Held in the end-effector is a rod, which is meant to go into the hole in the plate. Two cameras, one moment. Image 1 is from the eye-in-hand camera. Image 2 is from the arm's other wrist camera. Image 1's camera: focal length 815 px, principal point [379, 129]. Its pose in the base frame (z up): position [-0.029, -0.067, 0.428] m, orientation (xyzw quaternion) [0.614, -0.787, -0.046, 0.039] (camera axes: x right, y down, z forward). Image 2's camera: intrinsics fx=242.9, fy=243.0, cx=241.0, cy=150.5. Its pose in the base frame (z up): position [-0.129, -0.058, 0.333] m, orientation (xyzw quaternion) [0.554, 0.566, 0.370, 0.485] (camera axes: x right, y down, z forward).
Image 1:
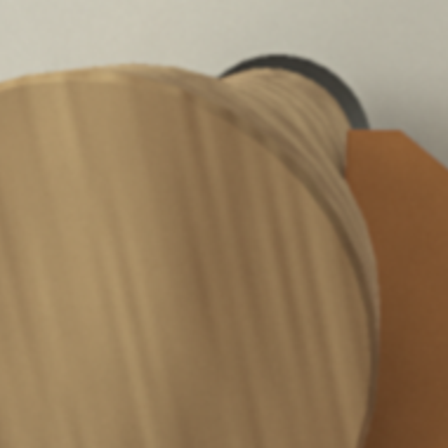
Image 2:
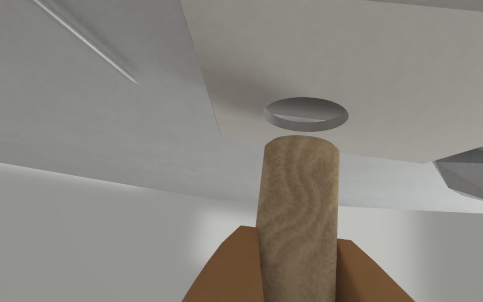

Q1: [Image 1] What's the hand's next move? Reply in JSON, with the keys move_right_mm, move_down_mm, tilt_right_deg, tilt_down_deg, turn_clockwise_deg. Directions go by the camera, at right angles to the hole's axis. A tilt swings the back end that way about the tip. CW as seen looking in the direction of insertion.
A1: {"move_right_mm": 0.0, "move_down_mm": 0.5, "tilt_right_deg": 0, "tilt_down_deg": 0, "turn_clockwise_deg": 0}
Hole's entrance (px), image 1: [278, 147]
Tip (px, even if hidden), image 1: [270, 155]
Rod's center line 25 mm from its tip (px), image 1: [242, 186]
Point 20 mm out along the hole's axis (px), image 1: [262, 167]
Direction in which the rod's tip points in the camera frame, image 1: [0.00, -0.12, 0.99]
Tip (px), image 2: [301, 145]
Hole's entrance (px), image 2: [303, 117]
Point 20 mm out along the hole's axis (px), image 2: [299, 169]
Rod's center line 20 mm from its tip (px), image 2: [297, 201]
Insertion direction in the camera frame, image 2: [0.14, -0.96, 0.26]
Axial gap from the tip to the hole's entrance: 11 mm
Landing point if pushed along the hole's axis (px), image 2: [303, 117]
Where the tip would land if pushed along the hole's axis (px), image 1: [278, 144]
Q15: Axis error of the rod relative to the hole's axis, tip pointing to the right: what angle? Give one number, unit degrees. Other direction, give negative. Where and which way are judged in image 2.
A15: 0
